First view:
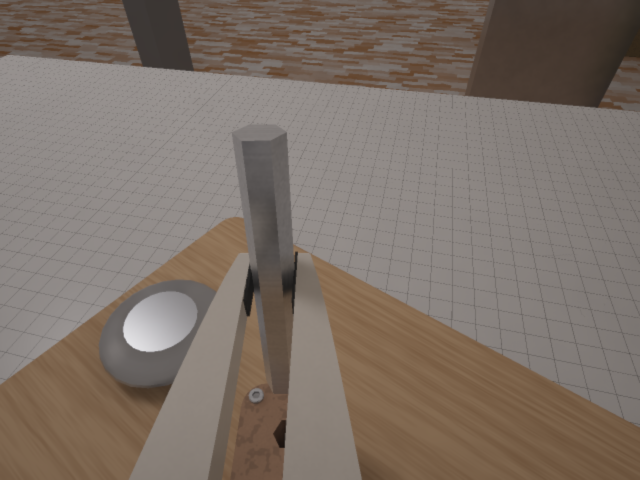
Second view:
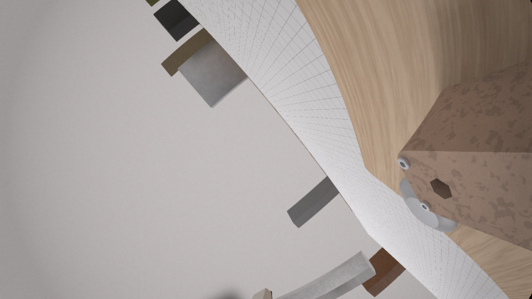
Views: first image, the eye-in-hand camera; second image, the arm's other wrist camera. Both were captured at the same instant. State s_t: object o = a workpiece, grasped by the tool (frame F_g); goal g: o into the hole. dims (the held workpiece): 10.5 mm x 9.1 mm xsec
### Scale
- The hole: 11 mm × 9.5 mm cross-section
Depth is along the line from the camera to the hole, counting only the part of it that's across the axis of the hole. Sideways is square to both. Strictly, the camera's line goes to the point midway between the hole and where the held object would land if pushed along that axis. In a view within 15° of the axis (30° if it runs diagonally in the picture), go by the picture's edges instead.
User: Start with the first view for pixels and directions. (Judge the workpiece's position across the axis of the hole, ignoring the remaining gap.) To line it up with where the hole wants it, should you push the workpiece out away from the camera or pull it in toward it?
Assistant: Pull in
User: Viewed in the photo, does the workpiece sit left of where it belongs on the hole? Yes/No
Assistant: No
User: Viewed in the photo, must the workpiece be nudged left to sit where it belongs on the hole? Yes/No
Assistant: Yes
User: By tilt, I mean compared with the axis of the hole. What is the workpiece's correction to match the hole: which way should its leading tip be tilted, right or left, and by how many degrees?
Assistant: Right, 2 degrees
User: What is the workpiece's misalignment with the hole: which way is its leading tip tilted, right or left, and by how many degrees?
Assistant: Left, 2 degrees
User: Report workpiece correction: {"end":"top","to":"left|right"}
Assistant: {"end":"top","to":"left"}
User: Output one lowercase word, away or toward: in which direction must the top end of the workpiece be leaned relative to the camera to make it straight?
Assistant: toward
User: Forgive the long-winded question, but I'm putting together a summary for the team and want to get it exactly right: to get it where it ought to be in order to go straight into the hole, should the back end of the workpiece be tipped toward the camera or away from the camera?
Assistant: Toward
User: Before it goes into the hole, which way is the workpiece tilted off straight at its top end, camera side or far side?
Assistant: Far side
